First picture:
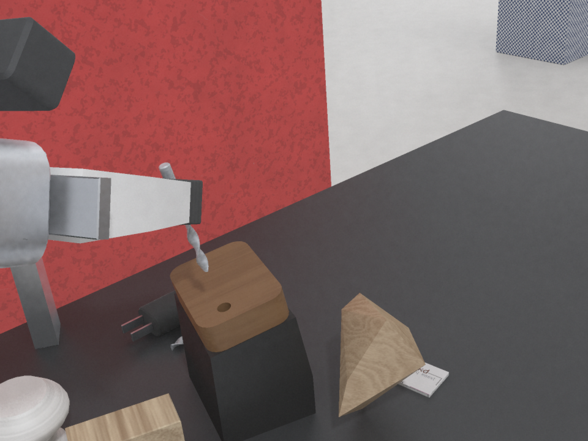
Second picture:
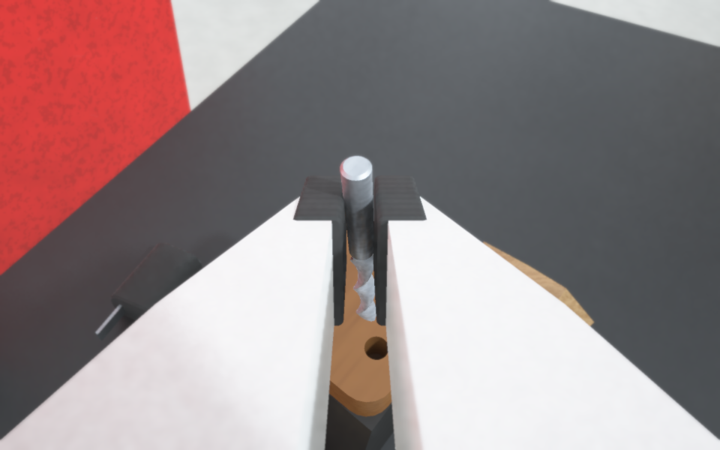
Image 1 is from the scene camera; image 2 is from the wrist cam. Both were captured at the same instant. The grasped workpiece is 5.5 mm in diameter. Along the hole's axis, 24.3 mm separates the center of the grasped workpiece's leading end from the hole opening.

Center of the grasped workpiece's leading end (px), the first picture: (205, 269)
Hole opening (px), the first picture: (224, 307)
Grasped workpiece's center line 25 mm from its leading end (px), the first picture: (189, 229)
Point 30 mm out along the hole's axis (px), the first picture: (207, 261)
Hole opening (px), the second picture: (376, 348)
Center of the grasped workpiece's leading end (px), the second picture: (366, 315)
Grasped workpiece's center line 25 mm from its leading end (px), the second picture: (363, 270)
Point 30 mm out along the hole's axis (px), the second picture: (379, 306)
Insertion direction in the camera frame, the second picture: [0.00, 0.56, 0.83]
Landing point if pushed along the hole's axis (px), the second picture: (365, 347)
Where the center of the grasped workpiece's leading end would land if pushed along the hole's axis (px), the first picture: (218, 306)

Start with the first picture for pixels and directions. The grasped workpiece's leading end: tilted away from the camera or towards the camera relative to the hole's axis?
Towards

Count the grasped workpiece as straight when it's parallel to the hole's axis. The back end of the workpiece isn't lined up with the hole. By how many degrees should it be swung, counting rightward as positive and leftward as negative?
+2°

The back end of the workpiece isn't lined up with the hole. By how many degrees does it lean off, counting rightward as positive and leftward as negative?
-2°

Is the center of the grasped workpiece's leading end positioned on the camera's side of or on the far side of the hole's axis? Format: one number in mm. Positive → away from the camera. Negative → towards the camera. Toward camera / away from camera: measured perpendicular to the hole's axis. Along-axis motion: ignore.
2.4

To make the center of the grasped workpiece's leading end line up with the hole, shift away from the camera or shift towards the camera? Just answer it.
Towards

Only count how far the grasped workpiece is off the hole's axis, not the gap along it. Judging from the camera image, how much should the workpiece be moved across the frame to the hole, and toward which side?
2.4 mm toward the right

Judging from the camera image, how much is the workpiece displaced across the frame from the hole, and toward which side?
2.4 mm toward the left
